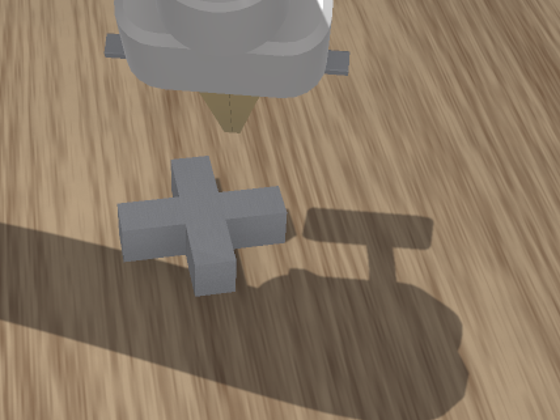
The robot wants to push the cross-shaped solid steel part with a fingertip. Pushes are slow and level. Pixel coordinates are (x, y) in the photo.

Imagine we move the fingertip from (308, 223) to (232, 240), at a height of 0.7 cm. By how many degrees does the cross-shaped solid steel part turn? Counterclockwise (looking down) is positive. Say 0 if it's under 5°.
-21
